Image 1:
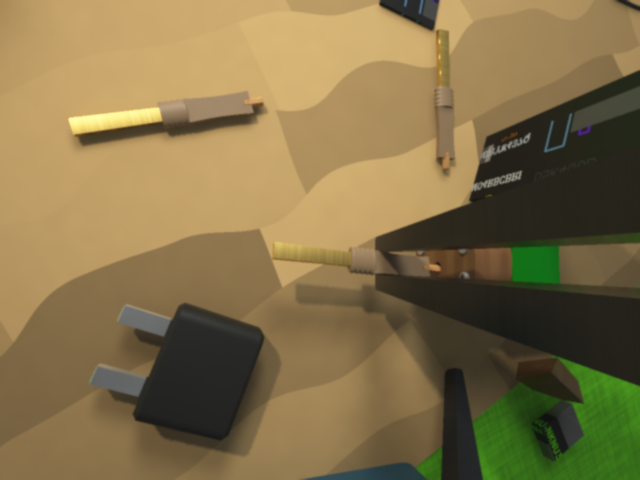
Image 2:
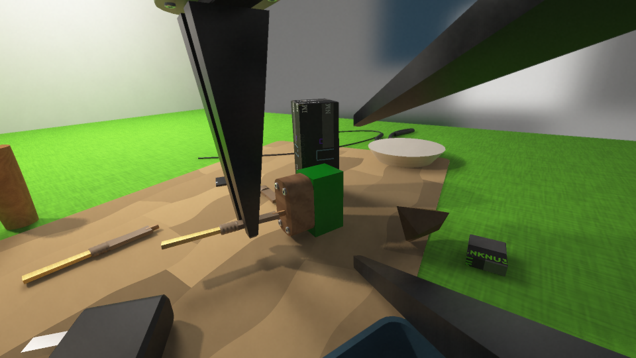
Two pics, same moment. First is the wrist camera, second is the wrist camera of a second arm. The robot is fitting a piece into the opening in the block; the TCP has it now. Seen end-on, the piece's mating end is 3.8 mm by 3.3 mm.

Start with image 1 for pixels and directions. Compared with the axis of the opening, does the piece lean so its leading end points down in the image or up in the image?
Down
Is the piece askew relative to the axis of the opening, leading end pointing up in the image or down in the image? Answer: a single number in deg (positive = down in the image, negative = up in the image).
5
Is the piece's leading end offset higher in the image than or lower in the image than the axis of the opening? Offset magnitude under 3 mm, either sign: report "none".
none
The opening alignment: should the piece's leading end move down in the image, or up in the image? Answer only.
Up
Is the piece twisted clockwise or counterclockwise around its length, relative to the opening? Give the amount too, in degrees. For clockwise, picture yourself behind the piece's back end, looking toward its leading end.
Unclear from this view: probably between 8° clockwise and 35° counterclockwise. I'd look again from closer, or from another side.
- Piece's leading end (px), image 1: [438, 269]
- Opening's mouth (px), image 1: [437, 266]
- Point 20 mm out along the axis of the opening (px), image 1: [397, 266]
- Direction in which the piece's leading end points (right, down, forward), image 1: [0.94, 0.12, 0.31]
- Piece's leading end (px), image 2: [284, 212]
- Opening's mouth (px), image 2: [284, 212]
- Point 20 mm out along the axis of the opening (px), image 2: [256, 221]
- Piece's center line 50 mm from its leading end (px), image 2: [205, 233]
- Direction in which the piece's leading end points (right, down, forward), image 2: [0.89, -0.19, 0.42]
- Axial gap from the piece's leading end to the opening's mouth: 0.3 mm
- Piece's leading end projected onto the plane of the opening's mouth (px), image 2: [285, 212]
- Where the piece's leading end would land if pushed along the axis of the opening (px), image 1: [438, 269]
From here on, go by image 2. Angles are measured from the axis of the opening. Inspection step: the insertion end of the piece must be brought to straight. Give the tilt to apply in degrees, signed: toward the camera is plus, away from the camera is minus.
-5°
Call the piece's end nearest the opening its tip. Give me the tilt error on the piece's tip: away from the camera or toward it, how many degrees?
Toward the camera, 5°
